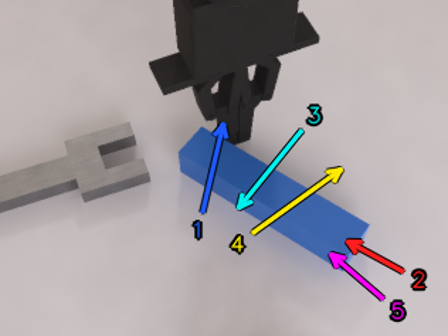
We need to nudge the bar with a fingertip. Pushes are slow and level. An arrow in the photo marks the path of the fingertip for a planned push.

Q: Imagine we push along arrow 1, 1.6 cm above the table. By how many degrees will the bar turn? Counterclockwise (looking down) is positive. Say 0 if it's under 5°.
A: -31
